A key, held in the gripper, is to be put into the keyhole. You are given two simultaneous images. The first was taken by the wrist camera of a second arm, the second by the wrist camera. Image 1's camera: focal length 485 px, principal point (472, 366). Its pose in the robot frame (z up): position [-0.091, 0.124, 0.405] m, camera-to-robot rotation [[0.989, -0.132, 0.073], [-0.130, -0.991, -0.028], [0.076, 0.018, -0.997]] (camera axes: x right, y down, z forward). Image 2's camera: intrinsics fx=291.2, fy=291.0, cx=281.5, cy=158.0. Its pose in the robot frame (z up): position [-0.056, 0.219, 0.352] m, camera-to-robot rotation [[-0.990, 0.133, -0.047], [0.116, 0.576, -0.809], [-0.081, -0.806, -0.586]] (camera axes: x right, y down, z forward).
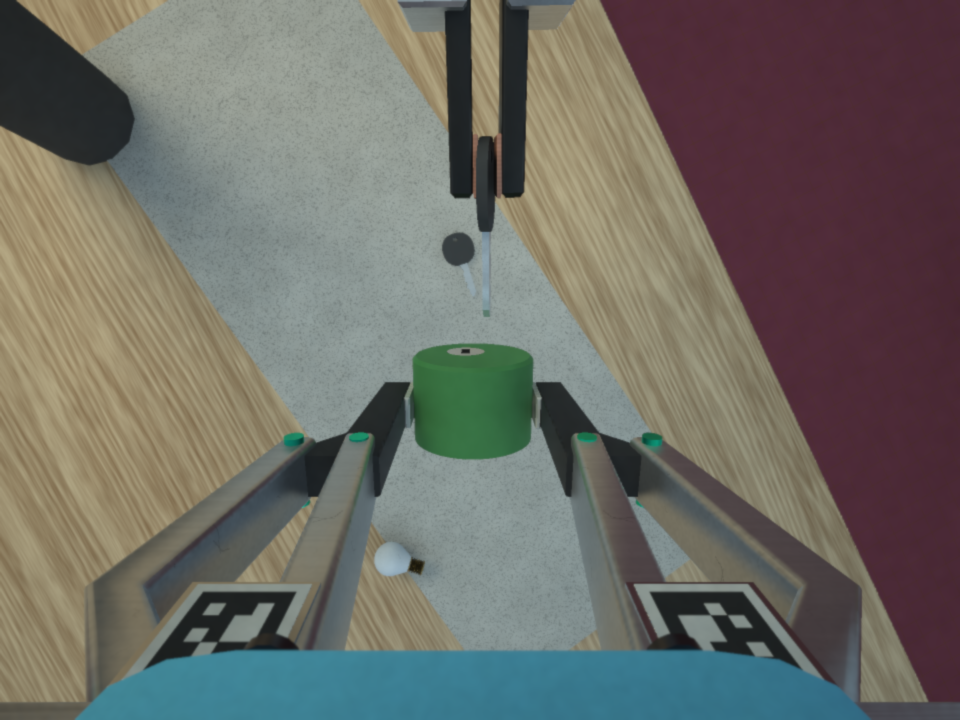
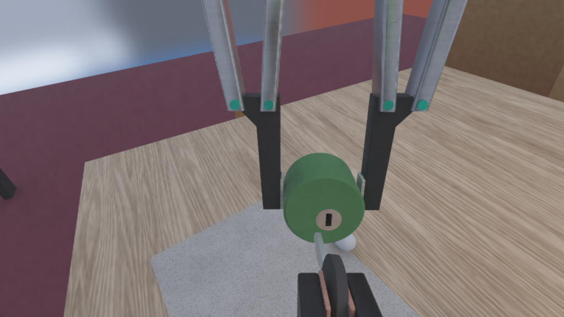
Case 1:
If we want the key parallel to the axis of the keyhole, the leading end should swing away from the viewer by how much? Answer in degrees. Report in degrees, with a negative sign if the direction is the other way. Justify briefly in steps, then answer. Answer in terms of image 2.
If it were straight, the key would be seen about 38° from end-on
It's seen about 30° from end-on
Its tail end leans 38 - 30 = 8° toward the viewer, so its leading end points away from the viewer
=> -8
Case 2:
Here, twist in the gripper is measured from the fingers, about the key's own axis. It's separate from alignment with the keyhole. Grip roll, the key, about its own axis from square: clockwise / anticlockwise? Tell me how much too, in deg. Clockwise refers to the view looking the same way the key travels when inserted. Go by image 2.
7° clockwise
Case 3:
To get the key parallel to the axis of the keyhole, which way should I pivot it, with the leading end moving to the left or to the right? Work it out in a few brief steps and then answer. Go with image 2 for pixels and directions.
Leading end at (316, 235)
30 mm back along its center line: (326, 278)
If it were straight, that would be at (324, 289)
The difference has a component of 4.0 px to the right
At about 2.85 px/mm, that's 4.0 / 2.85 = 1.4 mm
Its tail end leans asin(1.4 / 30) = 3° that way, so its leading end points to the left
=> Right
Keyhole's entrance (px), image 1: (465, 351)
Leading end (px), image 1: (486, 315)
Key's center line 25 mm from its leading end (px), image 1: (486, 238)
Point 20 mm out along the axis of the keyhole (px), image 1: (465, 291)
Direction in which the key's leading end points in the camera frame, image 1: [0.02, 0.92, 0.39]
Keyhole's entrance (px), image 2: (328, 219)
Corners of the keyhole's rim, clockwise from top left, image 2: (326, 213), (332, 213), (331, 226), (325, 226)
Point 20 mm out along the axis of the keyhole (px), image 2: (334, 247)
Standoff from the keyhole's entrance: 11.9 mm
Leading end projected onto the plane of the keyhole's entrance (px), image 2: (314, 220)
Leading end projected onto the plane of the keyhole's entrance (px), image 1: (486, 351)
